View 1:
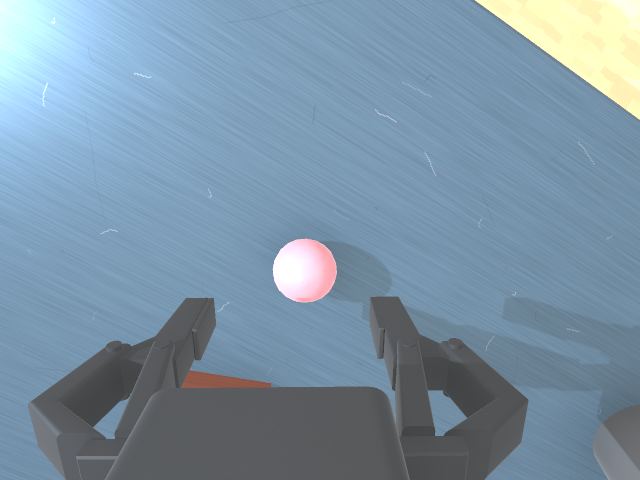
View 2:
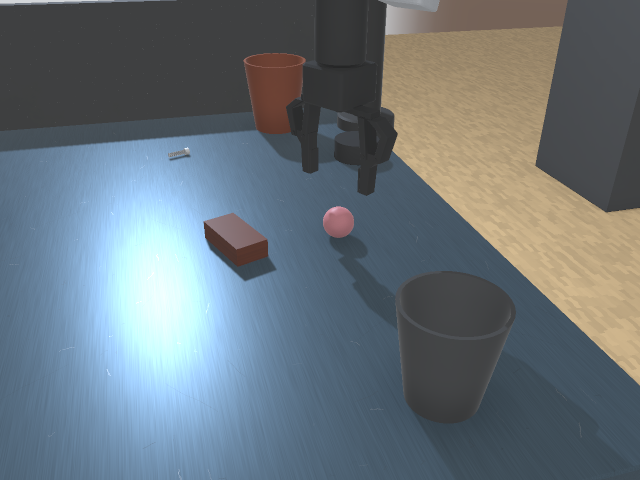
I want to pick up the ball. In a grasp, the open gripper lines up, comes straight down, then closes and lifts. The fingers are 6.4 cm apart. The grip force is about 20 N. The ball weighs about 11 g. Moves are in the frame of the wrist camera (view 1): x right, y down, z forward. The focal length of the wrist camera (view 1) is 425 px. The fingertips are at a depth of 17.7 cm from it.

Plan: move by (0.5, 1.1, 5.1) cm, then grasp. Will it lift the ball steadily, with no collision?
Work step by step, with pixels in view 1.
Open fingertips: (248, 315) and (368, 314)
Their height above the table: 1.7 cm
Way in: clear.
Between the pads: nothing. They close 0.3 cm to the side of it.
Answer: No.

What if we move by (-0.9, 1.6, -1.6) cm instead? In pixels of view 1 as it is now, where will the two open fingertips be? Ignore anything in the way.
(181, 360) and (350, 359)

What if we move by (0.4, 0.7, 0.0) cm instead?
(225, 327) and (379, 326)
